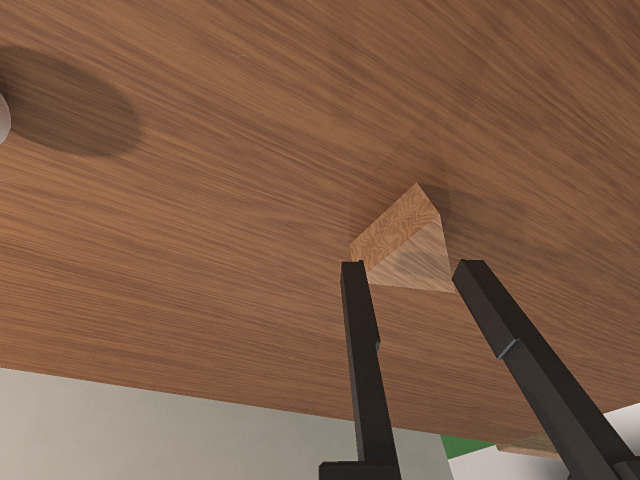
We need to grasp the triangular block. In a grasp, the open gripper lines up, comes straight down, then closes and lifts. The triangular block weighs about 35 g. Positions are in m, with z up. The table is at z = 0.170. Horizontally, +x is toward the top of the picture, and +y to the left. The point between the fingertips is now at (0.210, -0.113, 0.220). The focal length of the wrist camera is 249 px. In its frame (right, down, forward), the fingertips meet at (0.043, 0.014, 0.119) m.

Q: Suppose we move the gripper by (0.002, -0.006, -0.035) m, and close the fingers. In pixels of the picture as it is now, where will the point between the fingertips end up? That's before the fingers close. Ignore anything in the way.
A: (402, 223)

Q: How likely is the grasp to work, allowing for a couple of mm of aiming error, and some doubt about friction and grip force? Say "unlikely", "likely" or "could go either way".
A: could go either way
